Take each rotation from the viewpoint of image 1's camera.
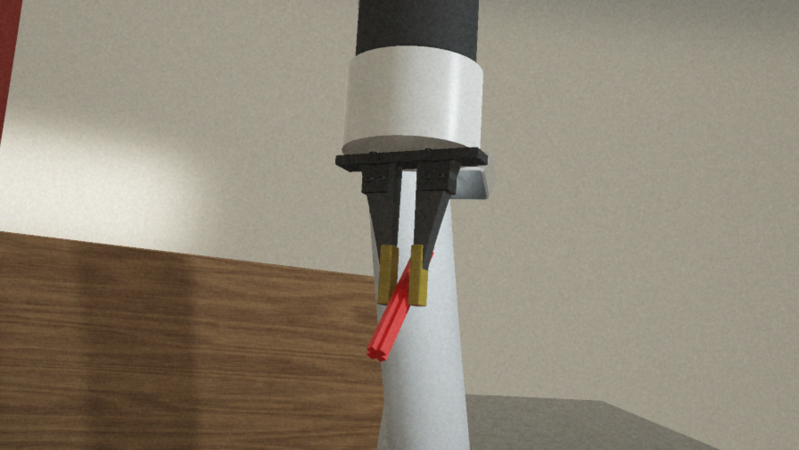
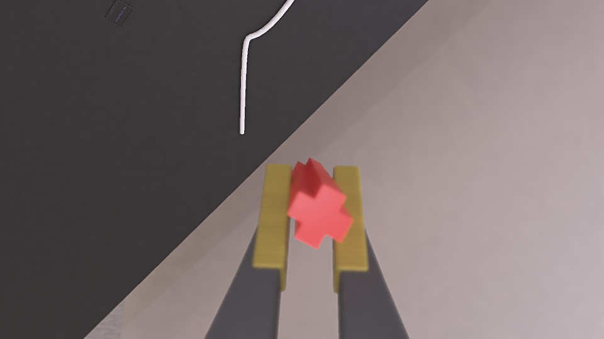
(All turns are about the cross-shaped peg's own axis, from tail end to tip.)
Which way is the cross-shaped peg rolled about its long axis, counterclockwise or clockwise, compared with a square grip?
Counterclockwise
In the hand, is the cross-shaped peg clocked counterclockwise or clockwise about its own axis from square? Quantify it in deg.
Counterclockwise, 26.4°
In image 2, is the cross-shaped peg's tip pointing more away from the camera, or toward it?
Away
